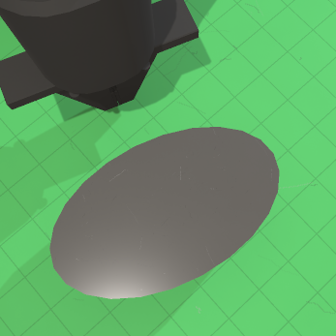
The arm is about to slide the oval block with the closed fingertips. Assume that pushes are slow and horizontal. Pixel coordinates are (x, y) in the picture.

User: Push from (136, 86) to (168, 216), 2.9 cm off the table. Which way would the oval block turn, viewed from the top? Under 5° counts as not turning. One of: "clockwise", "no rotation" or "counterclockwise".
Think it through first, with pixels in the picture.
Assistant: In the picture, it goes mostly down.
The center of mass is at (168, 214).
The push's line passes through the center of mass.
Pushing down, through the center of mass, slides it with almost no turn.
Answer: no rotation
